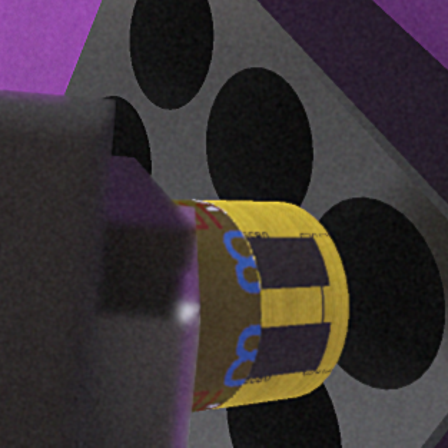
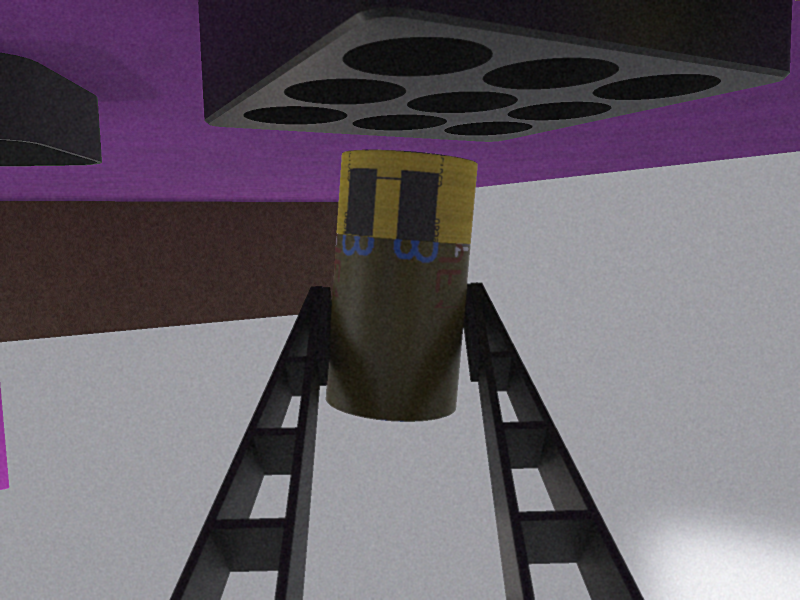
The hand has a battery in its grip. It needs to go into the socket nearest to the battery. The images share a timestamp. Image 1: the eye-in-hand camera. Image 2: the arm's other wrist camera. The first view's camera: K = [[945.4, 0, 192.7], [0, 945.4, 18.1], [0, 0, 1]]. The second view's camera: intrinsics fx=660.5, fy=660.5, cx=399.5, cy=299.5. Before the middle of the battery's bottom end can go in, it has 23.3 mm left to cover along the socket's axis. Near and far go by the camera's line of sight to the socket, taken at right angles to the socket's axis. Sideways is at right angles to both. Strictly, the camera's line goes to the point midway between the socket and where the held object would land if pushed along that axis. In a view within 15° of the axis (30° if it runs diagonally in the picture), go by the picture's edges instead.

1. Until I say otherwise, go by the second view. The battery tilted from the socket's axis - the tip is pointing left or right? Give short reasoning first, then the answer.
Tip at (409, 158)
50 mm back along its center line: (394, 360)
If it were straight, that would be at (414, 361)
The difference has a component of 20.1 px left
At about 3.99 px/mm, that's 20.1 / 3.99 = 5.0 mm
Its rear end leans asin(5.0 / 50) = 6° that way, so its tip points right
So: right
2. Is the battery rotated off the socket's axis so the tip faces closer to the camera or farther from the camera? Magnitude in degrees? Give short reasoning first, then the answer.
If it were straight, the battery would be seen about 84° from end-on
It's seen about 84° from end-on
Its rear end leans 84 - 84 = 0°
So: 0 degrees
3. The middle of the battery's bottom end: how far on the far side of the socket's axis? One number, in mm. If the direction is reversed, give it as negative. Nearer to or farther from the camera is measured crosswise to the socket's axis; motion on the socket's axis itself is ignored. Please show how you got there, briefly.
The second view: tip at (409, 158), socket at (417, 58)
The first view: tip at (280, 297), socket at (369, 291)
Let g be the gap along the axis, d the offset away from the second view's camera, and s the offset to the right in the second view
s ≈ -2.3 mm
In the second view it looks 22.6 mm out along the axis: 0.97 g + 0.25 d = 22.6
In the first view it looks 15.3 mm out along the axis: 0.69 g + 0.65 d + 0.31 s = 15.3
Solving: g = 23.3 mm, d = -0.1 mm
So: -0.1
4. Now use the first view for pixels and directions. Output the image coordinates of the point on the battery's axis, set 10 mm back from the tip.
(237, 299)
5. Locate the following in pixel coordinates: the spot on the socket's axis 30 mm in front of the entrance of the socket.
(250, 315)
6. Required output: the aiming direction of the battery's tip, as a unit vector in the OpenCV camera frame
[0.79, 0.14, 0.60]
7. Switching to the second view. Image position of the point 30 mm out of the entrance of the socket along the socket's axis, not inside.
(420, 185)
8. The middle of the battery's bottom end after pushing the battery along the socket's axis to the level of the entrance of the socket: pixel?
(407, 59)
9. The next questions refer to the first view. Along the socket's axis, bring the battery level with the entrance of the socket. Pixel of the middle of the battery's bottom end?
(370, 279)
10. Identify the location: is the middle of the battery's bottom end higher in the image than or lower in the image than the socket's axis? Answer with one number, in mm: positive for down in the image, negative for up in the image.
-2.1
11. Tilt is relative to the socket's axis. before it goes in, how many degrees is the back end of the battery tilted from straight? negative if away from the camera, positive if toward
+2°
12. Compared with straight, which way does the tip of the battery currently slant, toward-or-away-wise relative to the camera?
Away from the camera
